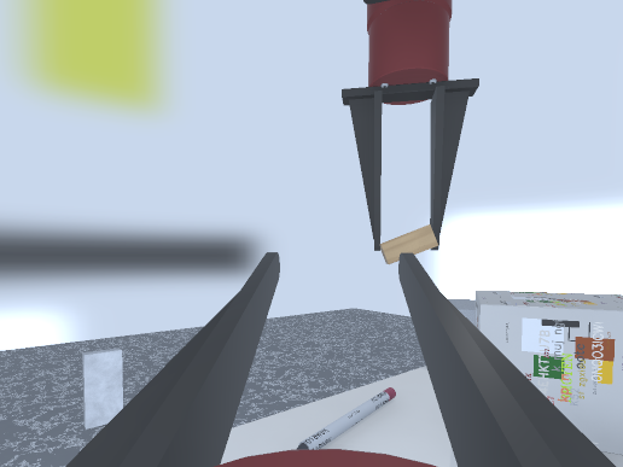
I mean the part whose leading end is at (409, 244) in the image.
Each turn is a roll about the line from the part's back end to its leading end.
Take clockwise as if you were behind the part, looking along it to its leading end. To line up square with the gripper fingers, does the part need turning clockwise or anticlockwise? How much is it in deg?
22° anticlockwise
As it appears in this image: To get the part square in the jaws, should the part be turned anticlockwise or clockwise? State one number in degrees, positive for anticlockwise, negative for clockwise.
-22
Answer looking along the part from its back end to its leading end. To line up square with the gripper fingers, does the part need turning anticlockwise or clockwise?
Anticlockwise
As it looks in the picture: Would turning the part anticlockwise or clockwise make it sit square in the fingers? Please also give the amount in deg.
22° clockwise
